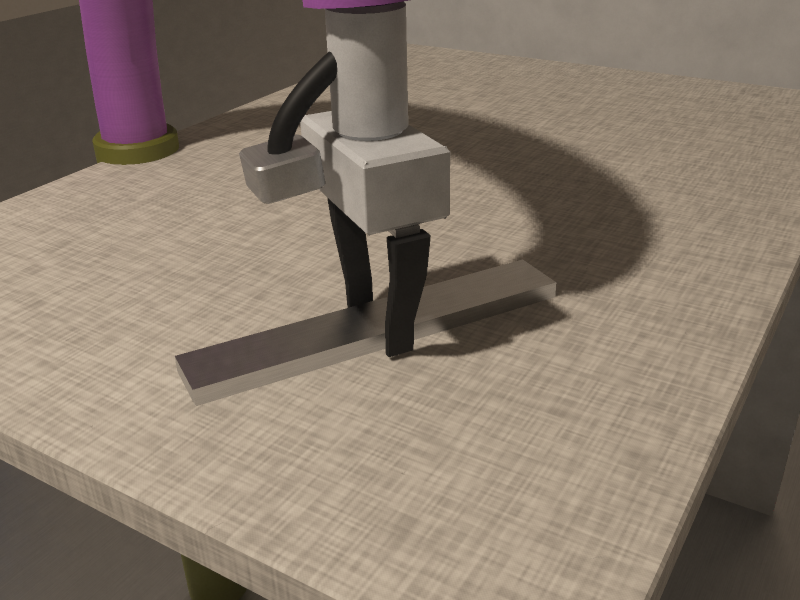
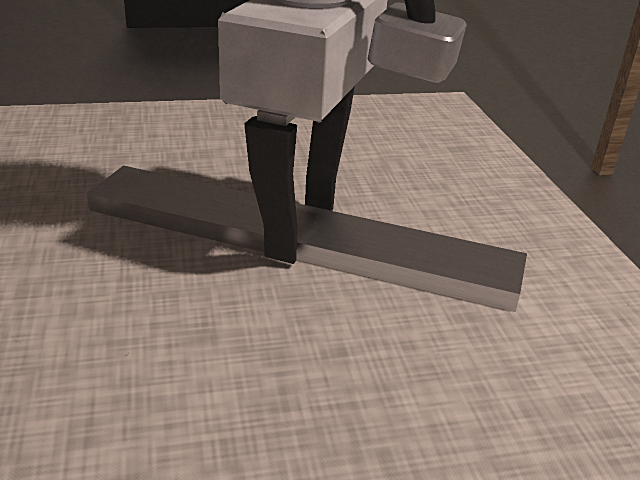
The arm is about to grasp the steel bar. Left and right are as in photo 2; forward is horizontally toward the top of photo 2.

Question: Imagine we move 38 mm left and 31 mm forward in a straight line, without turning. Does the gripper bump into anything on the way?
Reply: Yes.
